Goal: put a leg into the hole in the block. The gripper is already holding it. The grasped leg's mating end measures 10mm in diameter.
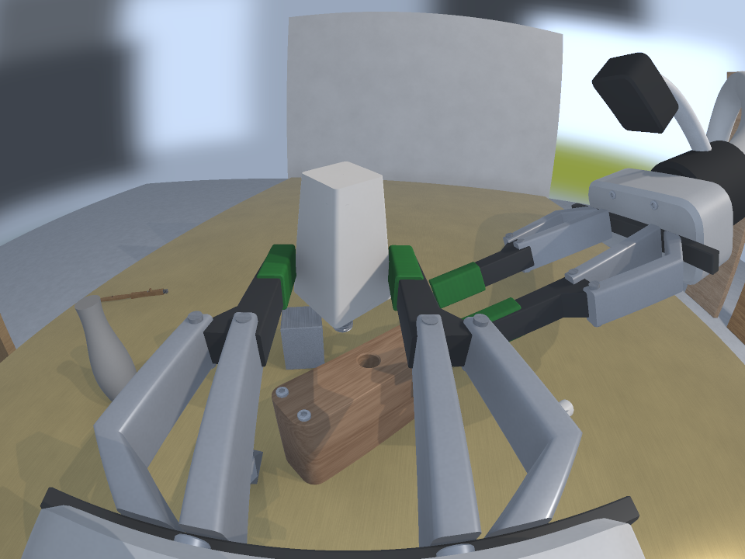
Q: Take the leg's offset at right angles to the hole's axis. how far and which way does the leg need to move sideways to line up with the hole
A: 12.4 mm right

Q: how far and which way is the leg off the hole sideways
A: 12.4 mm left

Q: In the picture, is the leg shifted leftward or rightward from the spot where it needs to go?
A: It's shifted leftward.

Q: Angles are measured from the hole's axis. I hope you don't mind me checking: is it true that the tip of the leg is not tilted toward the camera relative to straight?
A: Yes

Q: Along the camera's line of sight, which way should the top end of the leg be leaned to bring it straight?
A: Away from the camera

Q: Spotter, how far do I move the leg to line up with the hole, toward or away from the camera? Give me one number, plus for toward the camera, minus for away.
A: +8.3 mm

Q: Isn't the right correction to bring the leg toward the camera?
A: Yes
